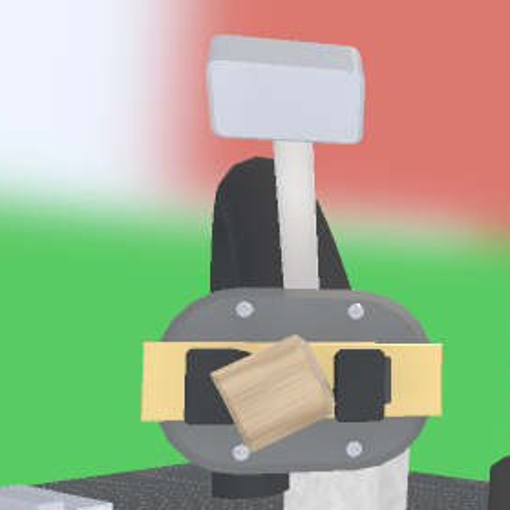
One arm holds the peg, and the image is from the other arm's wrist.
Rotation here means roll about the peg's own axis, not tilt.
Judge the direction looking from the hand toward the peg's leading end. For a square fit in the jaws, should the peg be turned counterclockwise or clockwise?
counterclockwise
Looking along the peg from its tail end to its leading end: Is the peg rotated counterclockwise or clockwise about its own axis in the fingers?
clockwise
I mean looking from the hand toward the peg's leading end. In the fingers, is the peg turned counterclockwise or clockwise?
clockwise
